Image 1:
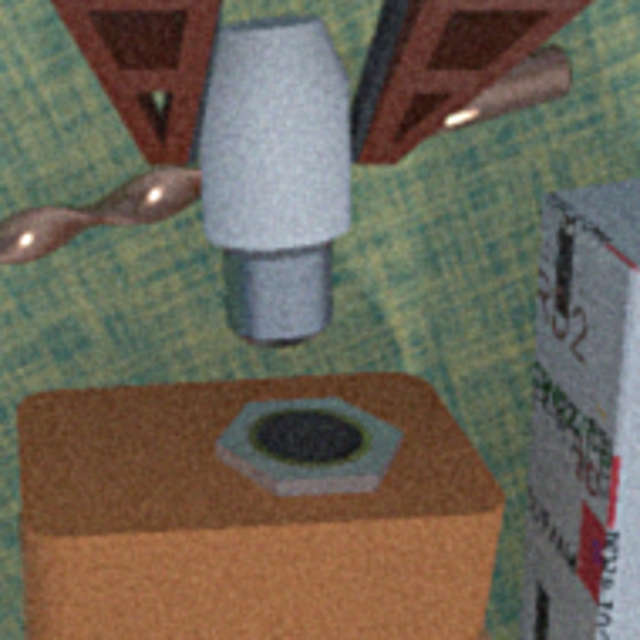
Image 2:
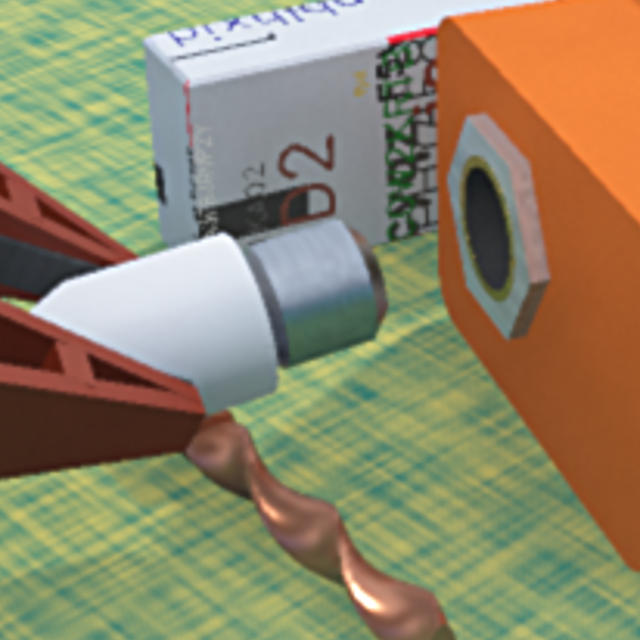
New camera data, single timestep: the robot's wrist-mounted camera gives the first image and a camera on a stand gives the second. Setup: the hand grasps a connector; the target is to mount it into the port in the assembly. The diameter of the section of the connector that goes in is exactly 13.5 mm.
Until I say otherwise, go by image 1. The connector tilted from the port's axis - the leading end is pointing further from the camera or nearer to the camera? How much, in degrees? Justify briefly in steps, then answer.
Leading end at (279, 335)
30 mm back along its center line: (272, 95)
If it were straight, that would be at (294, 98)
The difference has a component of 4.9 px further from the camera
At about 2.25 px/mm, that's 4.9 / 2.25 = 2.2 mm
Its rear end leans asin(2.2 / 30) = 4° that way, so its leading end points nearer to the camera
=> nearer, 4 degrees
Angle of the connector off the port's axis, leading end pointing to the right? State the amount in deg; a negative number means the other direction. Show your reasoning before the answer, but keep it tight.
Leading end at (279, 335)
30 mm back along its center line: (272, 95)
If it were straight, that would be at (294, 98)
The difference has a component of 22.7 px to the left
At about 8.73 px/mm, that's 22.7 / 8.73 = 2.6 mm
Its rear end leans asin(2.6 / 30) = 5° that way, so its leading end points to the right
=> 5
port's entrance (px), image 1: (309, 436)
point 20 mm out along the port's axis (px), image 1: (320, 299)
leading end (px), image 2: (369, 274)
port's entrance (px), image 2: (486, 228)
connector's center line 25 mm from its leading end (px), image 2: (147, 345)
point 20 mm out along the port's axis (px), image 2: (314, 261)
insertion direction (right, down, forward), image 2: [0.93, -0.20, 0.30]
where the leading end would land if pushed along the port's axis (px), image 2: (503, 249)
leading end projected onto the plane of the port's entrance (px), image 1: (273, 439)
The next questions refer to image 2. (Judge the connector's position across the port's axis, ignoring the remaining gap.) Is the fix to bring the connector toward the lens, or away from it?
Away from the lens, 4.2 mm.
